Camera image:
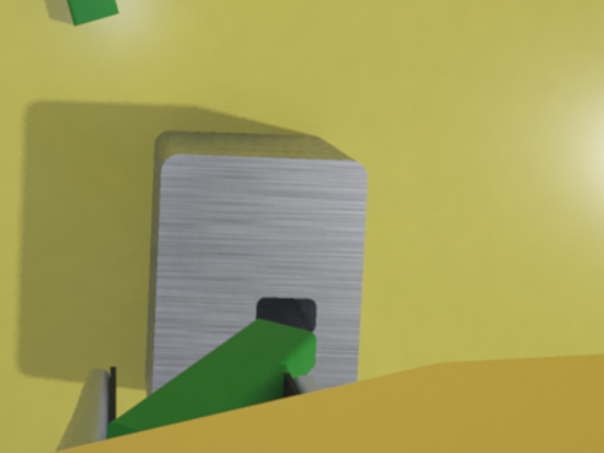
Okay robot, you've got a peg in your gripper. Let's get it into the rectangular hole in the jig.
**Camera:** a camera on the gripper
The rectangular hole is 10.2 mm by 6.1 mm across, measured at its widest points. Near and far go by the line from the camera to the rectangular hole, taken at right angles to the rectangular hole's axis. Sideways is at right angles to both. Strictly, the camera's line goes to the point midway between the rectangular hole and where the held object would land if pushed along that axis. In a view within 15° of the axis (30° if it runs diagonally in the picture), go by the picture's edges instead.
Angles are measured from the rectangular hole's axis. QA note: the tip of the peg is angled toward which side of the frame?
Right
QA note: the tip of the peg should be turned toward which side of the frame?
Left
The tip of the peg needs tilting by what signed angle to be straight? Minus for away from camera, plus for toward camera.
+23°
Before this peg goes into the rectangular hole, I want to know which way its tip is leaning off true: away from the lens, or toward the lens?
Away from the lens
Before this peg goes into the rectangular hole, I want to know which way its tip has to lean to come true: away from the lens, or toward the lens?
Toward the lens
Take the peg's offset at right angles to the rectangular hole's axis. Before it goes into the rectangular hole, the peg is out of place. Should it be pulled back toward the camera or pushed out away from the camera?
Pushed out
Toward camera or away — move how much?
7.6 mm away from the camera.
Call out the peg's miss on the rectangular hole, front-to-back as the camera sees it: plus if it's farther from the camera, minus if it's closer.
-7.6 mm
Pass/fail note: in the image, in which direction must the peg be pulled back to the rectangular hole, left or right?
Right
